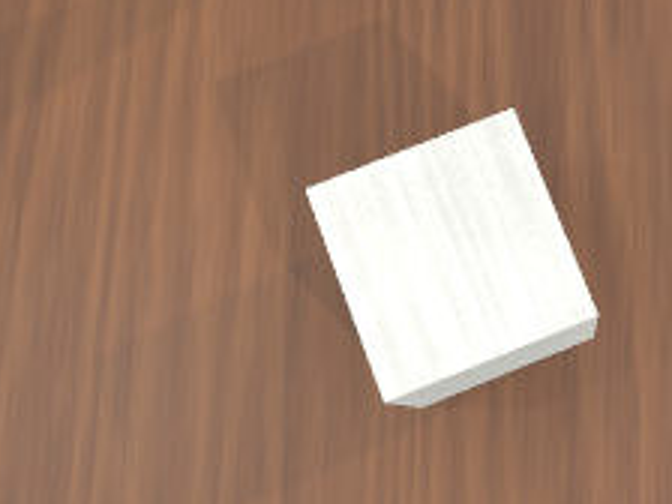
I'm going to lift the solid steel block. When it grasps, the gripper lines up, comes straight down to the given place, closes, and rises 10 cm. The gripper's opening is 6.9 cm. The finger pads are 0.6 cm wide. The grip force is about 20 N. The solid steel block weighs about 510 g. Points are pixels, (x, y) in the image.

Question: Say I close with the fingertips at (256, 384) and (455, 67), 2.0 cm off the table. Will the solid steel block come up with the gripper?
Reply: No
